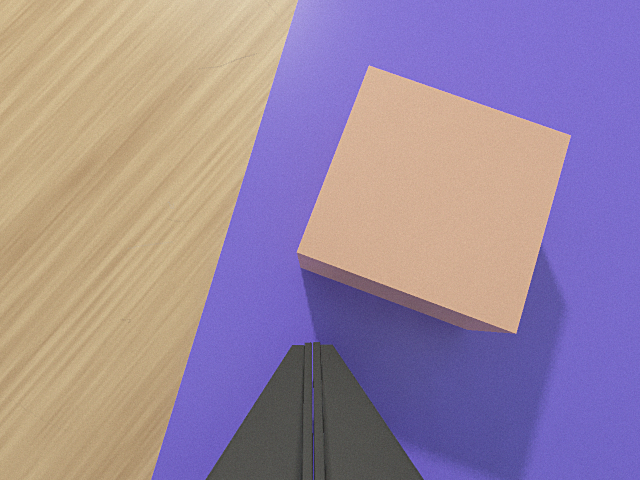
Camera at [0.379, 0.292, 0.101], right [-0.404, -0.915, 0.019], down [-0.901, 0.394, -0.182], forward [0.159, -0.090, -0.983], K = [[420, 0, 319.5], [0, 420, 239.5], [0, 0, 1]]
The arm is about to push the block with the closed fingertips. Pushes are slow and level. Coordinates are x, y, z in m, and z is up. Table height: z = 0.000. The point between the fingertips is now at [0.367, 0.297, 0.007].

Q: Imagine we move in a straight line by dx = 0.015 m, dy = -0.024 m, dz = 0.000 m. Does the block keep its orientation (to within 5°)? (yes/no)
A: yes
